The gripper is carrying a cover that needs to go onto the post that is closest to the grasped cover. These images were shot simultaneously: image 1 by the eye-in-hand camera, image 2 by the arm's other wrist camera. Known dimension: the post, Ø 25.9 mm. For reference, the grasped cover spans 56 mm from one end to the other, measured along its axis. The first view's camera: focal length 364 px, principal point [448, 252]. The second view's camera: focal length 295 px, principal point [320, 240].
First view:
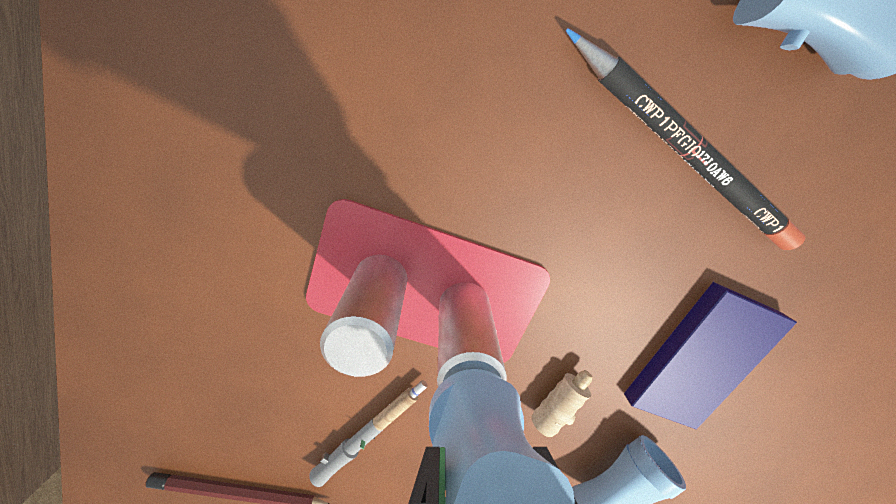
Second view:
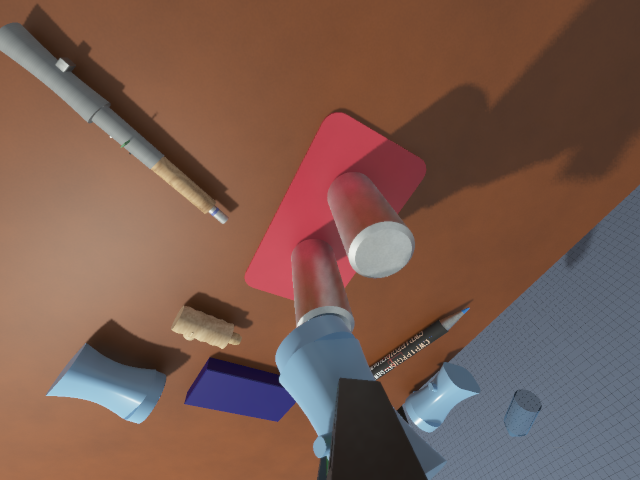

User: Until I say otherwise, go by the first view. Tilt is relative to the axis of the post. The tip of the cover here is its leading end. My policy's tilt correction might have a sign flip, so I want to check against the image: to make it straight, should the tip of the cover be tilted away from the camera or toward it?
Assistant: The tip should be tilted toward the camera.
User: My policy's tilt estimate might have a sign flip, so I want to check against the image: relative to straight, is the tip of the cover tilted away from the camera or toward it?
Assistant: The tip is tilted away from the camera.
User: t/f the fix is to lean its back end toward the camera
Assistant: false
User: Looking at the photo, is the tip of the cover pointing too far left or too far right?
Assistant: It's pointing too far left.
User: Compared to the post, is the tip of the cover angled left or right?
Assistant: Left.
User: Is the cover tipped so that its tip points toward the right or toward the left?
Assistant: Its tip points toward the left.
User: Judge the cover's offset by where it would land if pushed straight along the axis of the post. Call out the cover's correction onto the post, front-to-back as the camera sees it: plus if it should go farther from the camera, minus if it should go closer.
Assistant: -7.3 mm
